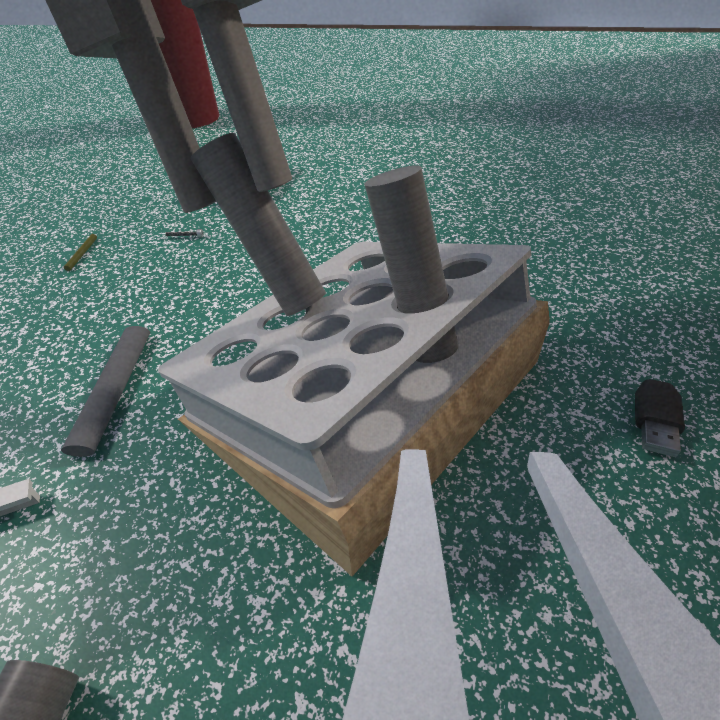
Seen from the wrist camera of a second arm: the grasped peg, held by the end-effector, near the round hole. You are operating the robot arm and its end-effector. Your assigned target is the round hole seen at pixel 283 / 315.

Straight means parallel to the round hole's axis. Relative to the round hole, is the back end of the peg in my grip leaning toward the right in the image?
No

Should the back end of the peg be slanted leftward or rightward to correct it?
It should be slanted rightward.

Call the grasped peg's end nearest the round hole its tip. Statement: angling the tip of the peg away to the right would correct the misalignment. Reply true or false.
false

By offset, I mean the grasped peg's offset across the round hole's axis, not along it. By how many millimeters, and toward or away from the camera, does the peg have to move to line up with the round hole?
4.2 mm away from the camera.

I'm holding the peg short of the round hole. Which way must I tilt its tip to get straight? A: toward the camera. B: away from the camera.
B

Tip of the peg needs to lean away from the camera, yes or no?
Yes

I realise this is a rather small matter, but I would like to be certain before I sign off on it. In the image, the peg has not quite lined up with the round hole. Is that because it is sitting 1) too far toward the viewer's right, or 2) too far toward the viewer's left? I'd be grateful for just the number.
1

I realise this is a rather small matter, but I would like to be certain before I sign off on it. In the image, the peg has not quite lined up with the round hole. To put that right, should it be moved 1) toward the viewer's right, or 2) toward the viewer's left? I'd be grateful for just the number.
2

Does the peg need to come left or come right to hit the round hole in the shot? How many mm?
Left, 10.9 mm
